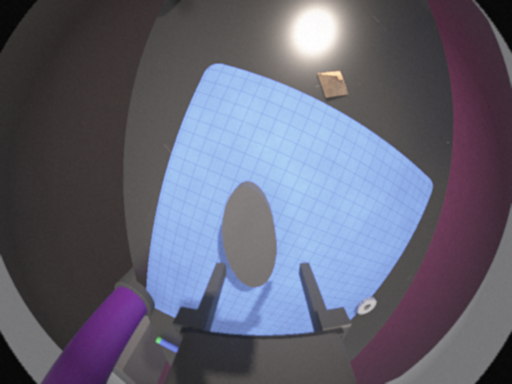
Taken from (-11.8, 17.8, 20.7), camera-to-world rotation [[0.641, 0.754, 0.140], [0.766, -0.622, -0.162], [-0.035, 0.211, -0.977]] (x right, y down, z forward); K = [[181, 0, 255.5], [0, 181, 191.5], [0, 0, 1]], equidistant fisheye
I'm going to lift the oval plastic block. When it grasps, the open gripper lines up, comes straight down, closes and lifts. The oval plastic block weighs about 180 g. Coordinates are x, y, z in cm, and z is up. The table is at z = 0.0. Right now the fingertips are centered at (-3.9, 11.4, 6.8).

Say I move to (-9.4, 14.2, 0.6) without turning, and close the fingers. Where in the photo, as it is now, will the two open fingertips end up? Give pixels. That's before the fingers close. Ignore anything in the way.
(221, 190) and (280, 190)

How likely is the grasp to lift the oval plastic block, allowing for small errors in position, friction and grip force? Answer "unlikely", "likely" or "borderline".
borderline

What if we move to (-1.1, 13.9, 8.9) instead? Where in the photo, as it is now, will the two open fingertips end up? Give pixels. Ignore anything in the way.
(266, 288) and (341, 282)

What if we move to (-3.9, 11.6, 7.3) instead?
(227, 269) and (302, 268)

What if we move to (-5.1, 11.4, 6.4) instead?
(218, 256) and (291, 257)

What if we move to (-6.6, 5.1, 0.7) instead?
(188, 248) and (237, 251)

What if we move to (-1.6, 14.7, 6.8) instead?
(269, 265) and (338, 261)

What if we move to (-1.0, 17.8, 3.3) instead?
(294, 234) and (351, 231)

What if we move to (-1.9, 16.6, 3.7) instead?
(281, 237) and (341, 234)

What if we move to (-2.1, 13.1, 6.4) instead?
(252, 268) and (322, 265)
